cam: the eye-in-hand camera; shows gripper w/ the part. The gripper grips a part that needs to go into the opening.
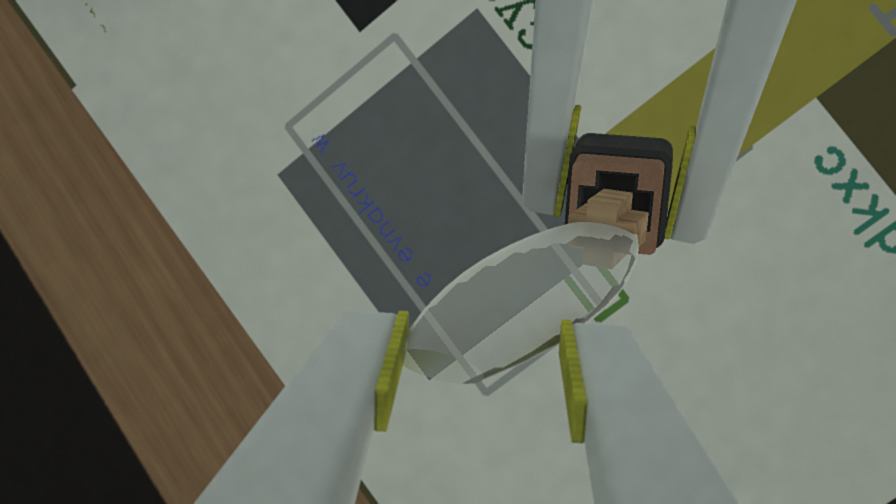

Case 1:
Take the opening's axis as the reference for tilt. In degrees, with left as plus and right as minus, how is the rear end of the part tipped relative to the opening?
+13°

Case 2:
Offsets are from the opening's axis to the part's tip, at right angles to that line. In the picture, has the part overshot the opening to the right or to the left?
It has overshot to the right.

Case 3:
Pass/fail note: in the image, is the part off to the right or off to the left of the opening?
Off to the right

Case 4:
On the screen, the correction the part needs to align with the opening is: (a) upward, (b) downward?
(b) downward
